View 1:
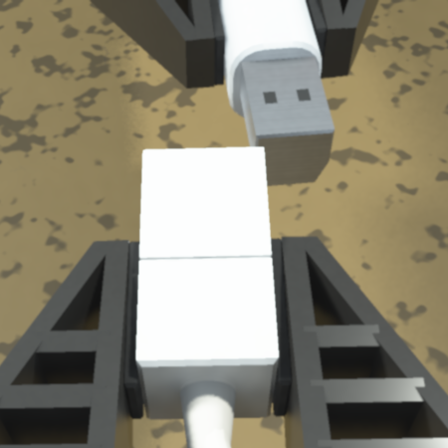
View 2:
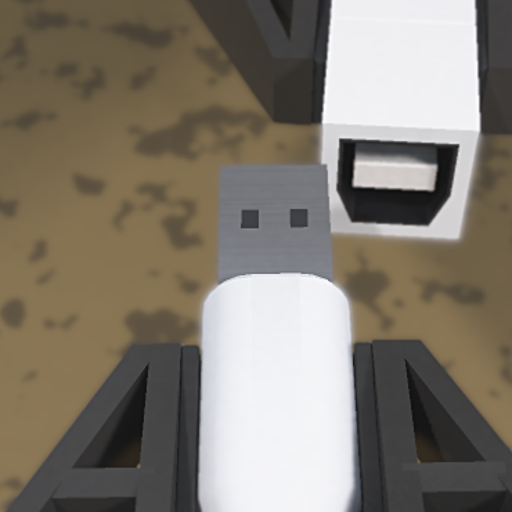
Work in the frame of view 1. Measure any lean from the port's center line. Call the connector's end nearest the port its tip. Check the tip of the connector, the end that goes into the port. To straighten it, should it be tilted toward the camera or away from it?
Away from it
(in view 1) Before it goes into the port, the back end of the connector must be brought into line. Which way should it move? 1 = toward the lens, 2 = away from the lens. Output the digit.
1
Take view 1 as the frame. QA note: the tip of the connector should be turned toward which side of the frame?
Left
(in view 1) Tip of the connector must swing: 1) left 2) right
1
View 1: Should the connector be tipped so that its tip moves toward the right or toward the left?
Its tip should move toward the left.
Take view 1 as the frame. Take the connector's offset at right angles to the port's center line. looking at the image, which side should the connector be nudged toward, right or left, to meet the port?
left
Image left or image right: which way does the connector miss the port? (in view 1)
Image right
